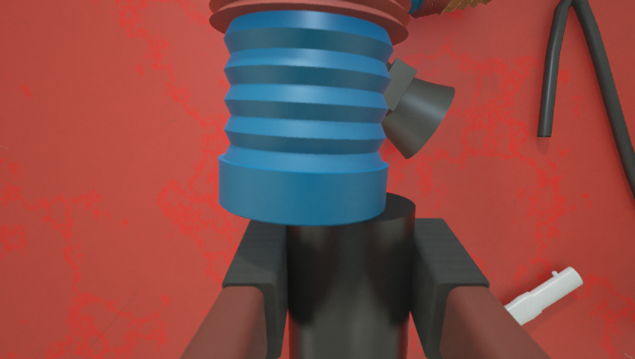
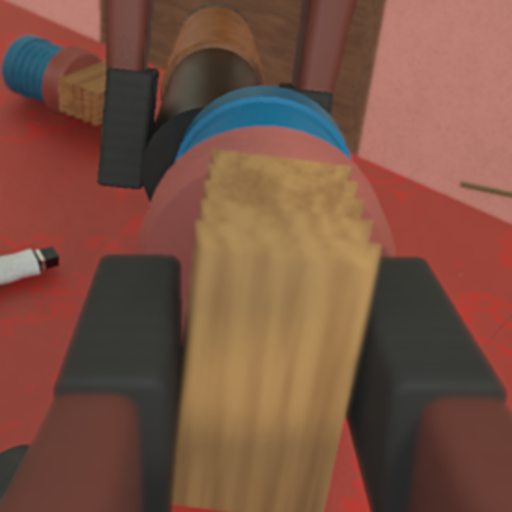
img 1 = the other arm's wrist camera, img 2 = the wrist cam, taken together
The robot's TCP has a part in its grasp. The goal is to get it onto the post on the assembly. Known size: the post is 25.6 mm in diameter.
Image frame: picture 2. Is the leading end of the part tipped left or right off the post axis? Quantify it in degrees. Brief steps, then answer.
Leading end at [262, 169]
50 mm back along its center line: [264, 314]
If it were straight, that would be at [288, 312]
The difference has a component of 24.1 px left
At about 8.7 px/mm, that's 24.1 / 8.7 = 2.8 mm
Its back end leans asin(2.8 / 50) = 3° that way, so its leading end points right
=> right, 3°
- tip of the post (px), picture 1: [349, 202]
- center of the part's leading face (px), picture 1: [302, 200]
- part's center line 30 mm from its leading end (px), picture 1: [310, 35]
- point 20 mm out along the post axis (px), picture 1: [351, 99]
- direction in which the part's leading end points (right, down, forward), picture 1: [-0.05, 0.98, 0.19]
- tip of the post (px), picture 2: [211, 173]
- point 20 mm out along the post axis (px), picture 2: [209, 216]
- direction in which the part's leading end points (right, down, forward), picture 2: [0.07, -0.34, 0.94]
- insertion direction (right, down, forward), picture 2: [0.01, -0.33, 0.94]
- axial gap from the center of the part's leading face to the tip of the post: 1.0 mm
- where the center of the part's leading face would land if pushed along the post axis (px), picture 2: [262, 167]
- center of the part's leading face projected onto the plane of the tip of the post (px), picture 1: [303, 205]
